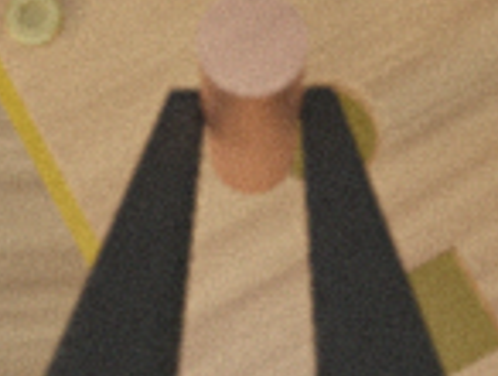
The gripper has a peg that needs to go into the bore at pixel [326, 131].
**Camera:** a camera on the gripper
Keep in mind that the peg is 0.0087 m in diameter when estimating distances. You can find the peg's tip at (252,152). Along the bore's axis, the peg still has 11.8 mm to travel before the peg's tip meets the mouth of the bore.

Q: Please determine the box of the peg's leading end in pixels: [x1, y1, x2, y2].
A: [209, 111, 294, 194]

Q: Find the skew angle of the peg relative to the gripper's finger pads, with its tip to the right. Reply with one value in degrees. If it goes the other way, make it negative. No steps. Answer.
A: -1

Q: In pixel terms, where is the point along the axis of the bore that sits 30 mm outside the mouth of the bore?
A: (338,61)

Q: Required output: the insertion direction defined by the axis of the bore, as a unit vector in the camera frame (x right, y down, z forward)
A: [0.01, 0.21, 0.98]

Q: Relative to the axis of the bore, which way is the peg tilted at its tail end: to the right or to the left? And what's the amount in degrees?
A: 1° right

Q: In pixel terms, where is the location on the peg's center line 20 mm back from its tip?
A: (252,100)

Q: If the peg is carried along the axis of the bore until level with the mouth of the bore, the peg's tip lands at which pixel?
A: (253,173)

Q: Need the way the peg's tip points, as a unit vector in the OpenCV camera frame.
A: [0.00, 0.25, 0.97]

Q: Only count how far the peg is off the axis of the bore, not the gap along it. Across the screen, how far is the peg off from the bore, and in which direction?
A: 8.0 mm to the left

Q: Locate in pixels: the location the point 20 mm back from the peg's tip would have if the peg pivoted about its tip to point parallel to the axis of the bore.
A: (250,108)

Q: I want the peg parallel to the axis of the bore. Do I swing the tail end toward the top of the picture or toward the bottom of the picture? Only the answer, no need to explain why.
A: down

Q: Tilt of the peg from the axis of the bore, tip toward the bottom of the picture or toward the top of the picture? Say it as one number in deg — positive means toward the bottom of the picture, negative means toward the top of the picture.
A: 2

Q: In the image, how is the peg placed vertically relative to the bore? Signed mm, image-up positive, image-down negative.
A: -4.7 mm

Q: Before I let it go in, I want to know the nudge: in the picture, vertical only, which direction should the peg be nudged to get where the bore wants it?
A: Up
